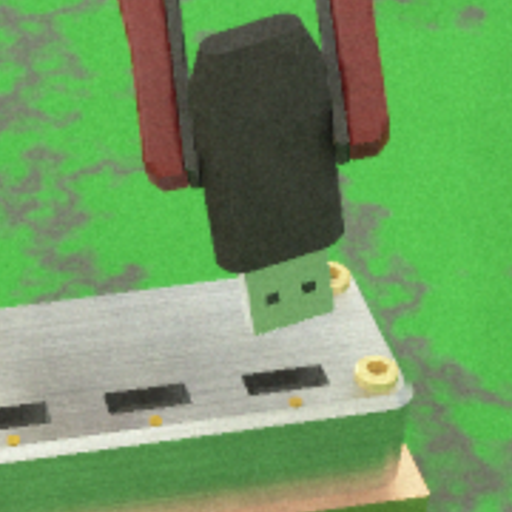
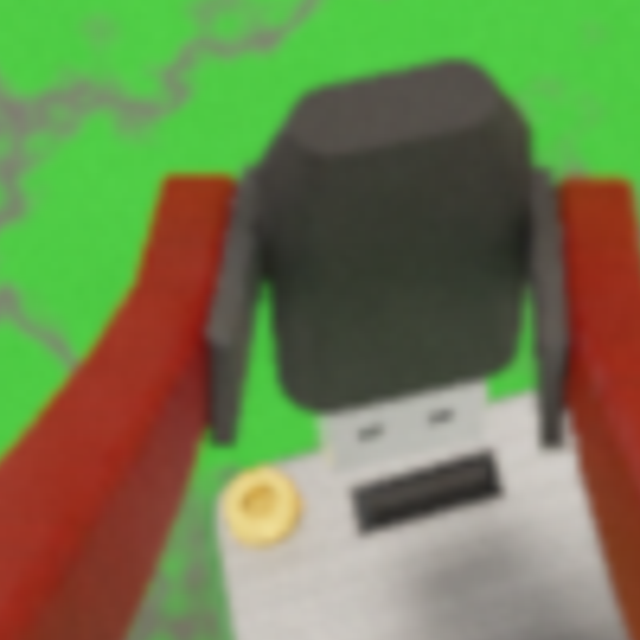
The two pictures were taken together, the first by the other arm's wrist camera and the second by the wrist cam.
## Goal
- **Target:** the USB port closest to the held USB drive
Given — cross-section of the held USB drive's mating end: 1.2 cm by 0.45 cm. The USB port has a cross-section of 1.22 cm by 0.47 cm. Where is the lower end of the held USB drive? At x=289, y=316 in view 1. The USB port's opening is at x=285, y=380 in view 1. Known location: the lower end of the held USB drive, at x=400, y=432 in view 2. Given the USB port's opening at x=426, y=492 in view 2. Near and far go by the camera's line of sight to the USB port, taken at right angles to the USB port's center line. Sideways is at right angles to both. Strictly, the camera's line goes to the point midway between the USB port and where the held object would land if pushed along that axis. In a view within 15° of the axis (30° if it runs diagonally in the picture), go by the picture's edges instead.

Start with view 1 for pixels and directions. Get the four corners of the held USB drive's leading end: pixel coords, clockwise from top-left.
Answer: x=244, y=320, x=324, y=294, x=335, y=312, x=254, y=338

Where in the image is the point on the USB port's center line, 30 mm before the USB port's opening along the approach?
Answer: x=306, y=210

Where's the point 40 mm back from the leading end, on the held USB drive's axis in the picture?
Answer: x=254, y=66

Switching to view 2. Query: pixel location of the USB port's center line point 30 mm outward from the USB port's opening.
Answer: x=339, y=297

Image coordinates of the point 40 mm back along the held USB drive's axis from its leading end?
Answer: x=394, y=146

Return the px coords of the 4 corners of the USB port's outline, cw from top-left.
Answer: x=347, y=487, x=494, y=446, x=506, y=497, x=357, y=538

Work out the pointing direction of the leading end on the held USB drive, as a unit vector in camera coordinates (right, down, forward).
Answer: [-0.01, 0.56, 0.83]

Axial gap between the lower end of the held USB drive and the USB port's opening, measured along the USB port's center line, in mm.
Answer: 11.3 mm

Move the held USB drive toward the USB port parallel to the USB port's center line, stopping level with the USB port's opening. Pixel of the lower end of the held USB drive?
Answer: x=430, y=500

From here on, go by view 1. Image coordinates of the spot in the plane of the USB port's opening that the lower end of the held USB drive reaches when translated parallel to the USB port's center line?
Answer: x=282, y=376

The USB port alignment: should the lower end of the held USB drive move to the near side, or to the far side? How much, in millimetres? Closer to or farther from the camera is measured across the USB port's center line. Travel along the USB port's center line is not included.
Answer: Near side, 0.7 mm

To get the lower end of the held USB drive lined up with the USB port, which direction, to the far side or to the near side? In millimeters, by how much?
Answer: Near side, 0.7 mm

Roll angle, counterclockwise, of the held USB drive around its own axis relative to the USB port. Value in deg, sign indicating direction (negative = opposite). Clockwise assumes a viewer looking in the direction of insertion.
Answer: 3

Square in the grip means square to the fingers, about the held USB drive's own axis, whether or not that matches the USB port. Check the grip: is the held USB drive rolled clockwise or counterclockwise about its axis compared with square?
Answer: Counterclockwise

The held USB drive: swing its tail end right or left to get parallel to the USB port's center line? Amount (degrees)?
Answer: Right, 12°

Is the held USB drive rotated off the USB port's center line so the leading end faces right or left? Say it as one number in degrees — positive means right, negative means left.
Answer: 12

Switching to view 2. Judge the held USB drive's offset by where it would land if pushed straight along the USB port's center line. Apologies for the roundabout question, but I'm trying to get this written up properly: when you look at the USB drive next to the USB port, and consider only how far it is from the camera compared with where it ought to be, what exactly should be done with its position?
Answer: Move it farther from the camera

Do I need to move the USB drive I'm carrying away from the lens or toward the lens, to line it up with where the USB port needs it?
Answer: I need to move it away from the lens.
